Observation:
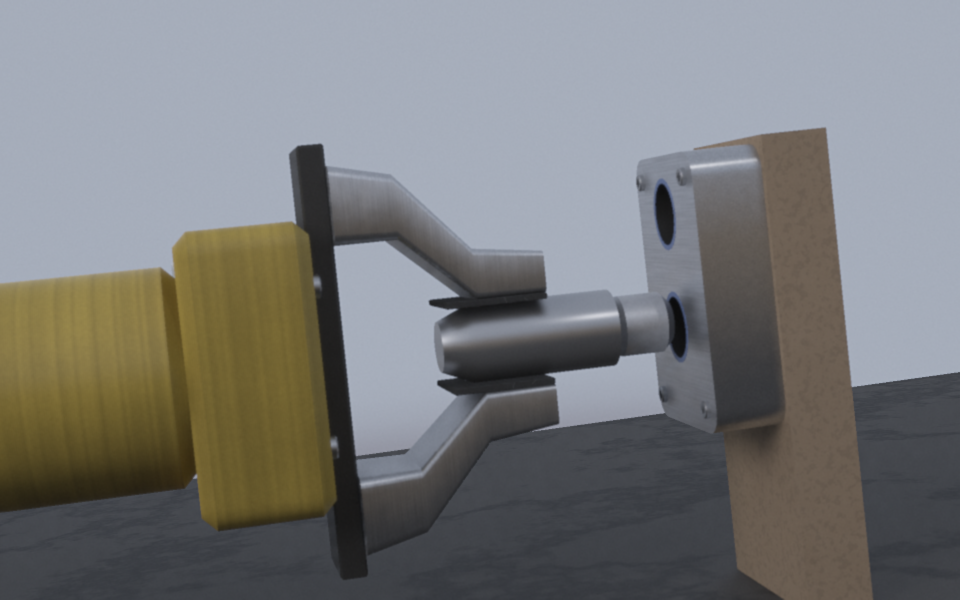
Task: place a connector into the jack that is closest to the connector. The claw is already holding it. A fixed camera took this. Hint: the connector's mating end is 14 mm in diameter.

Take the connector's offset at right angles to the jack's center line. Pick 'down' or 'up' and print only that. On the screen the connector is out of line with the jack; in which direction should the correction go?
down

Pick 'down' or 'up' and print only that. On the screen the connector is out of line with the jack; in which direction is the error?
up

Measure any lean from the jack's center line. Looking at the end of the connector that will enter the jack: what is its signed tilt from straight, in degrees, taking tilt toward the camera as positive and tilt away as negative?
-2°

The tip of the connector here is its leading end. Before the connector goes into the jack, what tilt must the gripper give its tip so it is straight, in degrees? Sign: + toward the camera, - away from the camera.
+2°

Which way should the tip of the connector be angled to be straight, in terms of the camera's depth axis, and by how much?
Toward the camera, 2°
